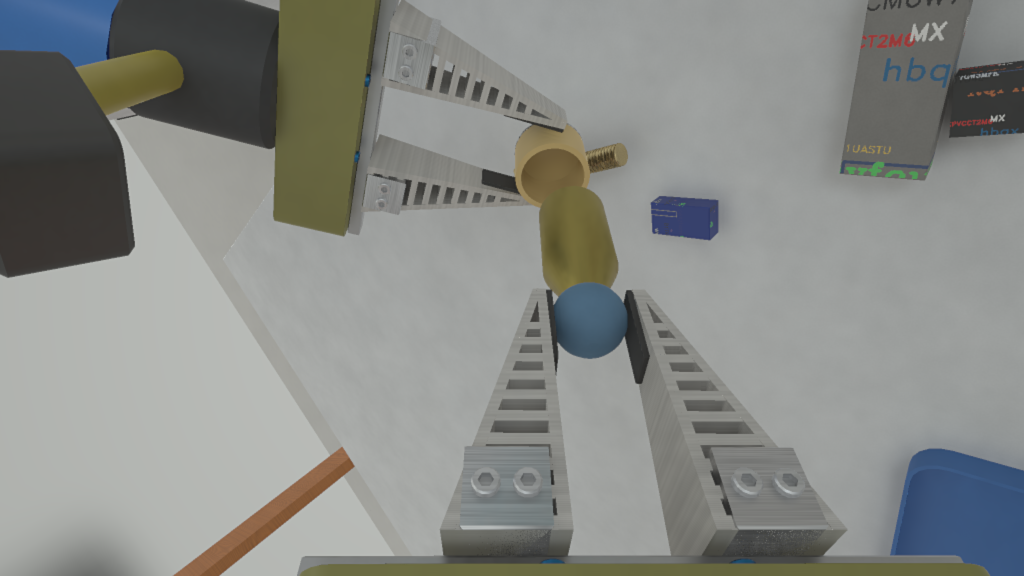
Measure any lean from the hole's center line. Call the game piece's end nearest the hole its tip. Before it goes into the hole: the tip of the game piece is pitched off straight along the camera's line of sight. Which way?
Away from the lens
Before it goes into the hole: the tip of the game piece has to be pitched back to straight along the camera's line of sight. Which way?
Toward the lens
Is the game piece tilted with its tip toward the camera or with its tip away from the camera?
It's tilted 3° with its tip away from the camera.
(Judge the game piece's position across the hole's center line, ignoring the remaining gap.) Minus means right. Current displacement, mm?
-5.3 mm
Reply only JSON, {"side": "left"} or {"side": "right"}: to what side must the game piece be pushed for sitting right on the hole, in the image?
{"side": "left"}
